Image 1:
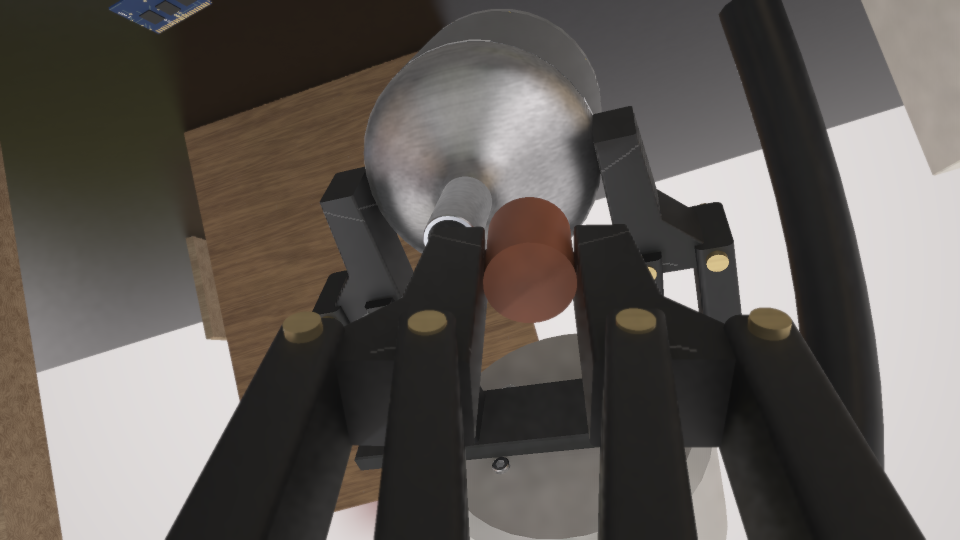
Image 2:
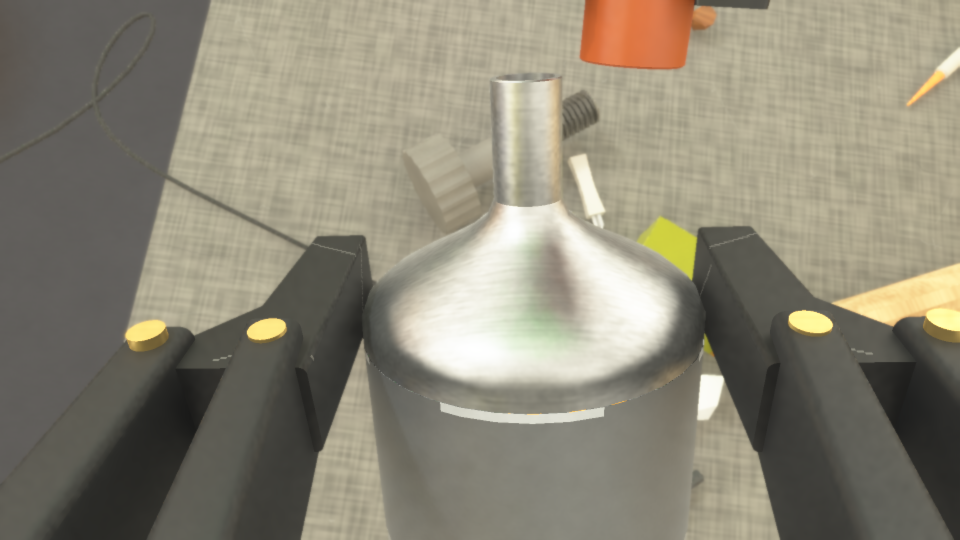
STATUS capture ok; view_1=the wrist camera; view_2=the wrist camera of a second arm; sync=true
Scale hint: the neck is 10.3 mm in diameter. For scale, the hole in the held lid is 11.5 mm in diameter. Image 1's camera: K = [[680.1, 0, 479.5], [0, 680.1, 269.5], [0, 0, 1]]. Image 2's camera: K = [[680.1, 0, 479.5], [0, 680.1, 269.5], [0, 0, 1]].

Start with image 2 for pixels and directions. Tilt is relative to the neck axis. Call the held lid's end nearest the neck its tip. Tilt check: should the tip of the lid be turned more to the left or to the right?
right
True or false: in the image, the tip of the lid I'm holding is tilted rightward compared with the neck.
False
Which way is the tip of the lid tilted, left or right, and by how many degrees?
Left, 5 degrees
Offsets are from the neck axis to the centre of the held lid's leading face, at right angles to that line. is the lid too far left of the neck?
no
